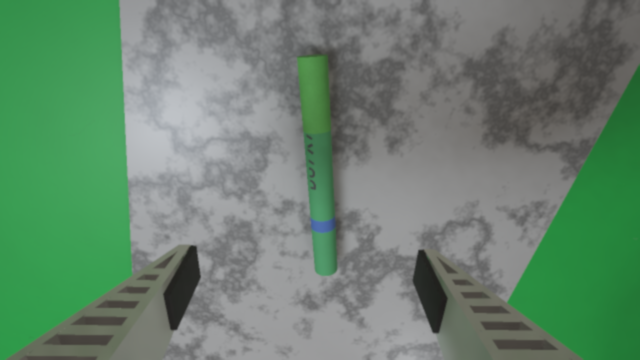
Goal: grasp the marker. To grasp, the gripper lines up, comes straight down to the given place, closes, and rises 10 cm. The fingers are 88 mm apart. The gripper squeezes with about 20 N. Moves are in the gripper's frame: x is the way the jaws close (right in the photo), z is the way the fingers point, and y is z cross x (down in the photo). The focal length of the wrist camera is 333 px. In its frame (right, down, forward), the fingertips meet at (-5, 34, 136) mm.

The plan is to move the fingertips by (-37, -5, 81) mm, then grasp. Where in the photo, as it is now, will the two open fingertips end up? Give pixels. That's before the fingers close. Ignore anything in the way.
(178, 170) and (321, 174)

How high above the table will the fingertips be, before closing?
4 mm

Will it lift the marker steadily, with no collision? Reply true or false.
false
